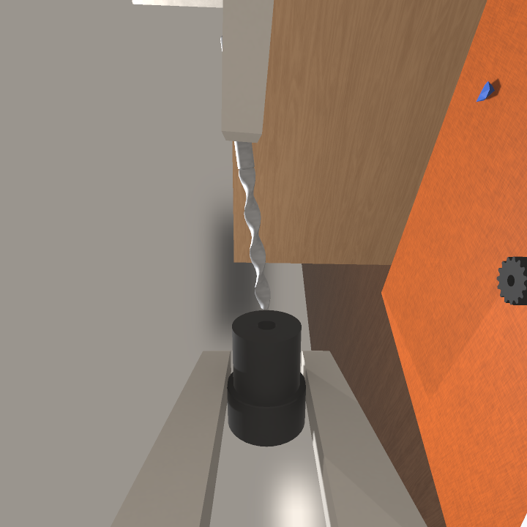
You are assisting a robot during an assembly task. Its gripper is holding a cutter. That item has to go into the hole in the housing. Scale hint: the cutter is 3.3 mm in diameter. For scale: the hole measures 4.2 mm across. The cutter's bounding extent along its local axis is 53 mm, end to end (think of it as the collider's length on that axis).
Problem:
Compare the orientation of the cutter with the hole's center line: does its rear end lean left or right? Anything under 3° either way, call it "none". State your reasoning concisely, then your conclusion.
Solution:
Leading end at (264, 307)
30 mm back along its center line: (245, 164)
If it were straight, that would be at (264, 164)
The difference has a component of 19.0 px left
At about 5.18 px/mm, that's 19.0 / 5.18 = 3.7 mm
Its rear end leans asin(3.7 / 30) = 7° that way, so its leading end points right
=> left
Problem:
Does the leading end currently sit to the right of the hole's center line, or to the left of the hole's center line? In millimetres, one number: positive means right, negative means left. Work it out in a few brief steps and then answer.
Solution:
Leading end at (264, 307), hole at (266, 325)
Gap along the axis ≈ 3.6 mm
Pushed straight in, it lands at (264, 322)
Its miss has a component of 2.2 px left
Scale that way ≈ 4.64 px/mm
Offset = 2.2 / 4.64 = 0.5 mm
=> -0.5
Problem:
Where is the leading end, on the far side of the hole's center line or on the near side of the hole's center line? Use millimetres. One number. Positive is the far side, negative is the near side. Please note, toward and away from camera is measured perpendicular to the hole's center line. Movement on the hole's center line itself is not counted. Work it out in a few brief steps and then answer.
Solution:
Leading end at (264, 307), hole at (266, 325)
Gap along the axis ≈ 3.6 mm
Pushed straight in, it lands at (264, 322)
Its miss has a component of 2.9 px to the far side
Scale that way ≈ 2.17 px/mm
Offset = 2.9 / 2.17 = 1.3 mm
=> 1.3
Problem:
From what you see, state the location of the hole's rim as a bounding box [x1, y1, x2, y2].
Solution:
[257, 320, 276, 329]
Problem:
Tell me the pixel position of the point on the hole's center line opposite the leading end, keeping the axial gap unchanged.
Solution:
(266, 309)
